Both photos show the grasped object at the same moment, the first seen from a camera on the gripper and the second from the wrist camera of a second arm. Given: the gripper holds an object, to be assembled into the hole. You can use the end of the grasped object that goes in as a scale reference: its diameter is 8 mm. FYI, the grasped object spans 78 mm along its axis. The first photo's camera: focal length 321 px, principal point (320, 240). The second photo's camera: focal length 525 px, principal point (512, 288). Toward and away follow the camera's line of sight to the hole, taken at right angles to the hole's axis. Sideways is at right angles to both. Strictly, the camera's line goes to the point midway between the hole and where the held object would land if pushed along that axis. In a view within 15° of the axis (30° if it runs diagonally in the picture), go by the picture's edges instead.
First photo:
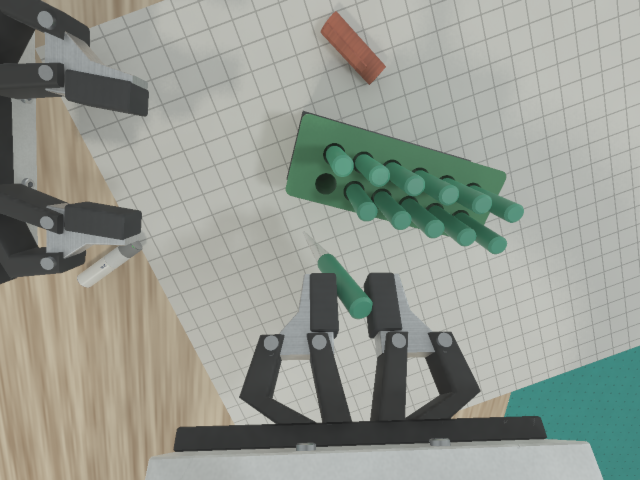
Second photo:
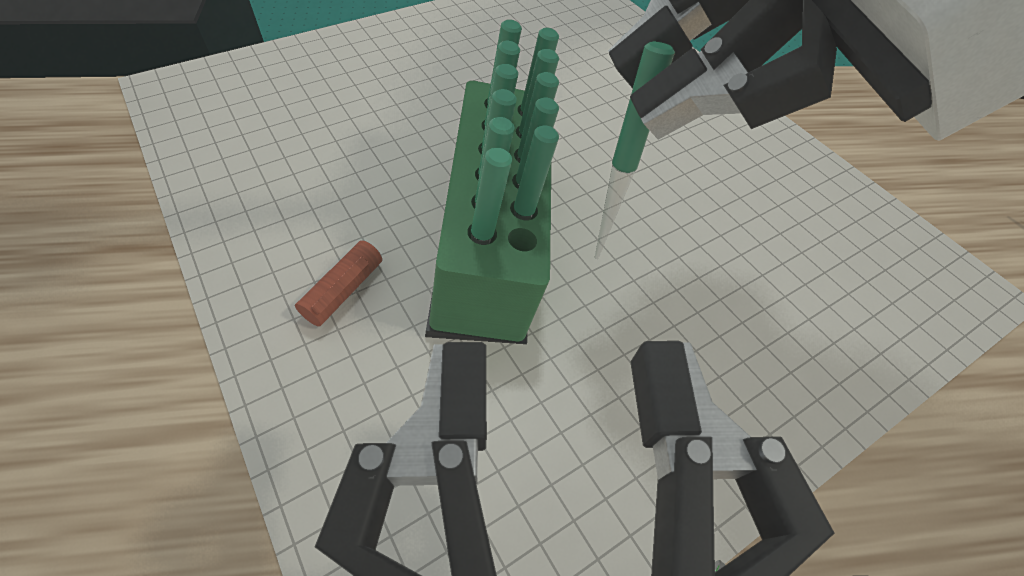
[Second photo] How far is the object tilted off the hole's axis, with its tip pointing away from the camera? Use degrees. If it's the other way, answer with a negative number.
-12
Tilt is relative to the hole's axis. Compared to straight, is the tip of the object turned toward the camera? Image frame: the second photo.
Yes
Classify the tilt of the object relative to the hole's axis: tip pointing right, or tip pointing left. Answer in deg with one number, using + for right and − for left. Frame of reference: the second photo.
8
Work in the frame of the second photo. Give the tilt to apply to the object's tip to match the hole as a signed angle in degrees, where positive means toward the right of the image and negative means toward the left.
-8°
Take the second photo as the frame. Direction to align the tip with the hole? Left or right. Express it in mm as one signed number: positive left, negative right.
29
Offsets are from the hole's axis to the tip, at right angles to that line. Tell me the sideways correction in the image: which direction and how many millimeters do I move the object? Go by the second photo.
Left, 29 mm
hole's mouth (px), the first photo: (325, 184)
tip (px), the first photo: (303, 232)
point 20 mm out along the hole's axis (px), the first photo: (328, 192)
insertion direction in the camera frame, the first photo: [-0.05, -0.37, 0.93]
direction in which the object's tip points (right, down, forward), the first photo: [-0.30, -0.36, 0.89]
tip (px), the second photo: (596, 257)
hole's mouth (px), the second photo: (522, 239)
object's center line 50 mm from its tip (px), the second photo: (633, 136)
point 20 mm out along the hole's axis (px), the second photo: (533, 204)
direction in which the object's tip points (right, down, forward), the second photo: [-0.13, 0.74, 0.66]
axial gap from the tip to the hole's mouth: 2 mm
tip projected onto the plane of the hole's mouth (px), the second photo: (595, 260)
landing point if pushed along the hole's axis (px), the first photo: (303, 231)
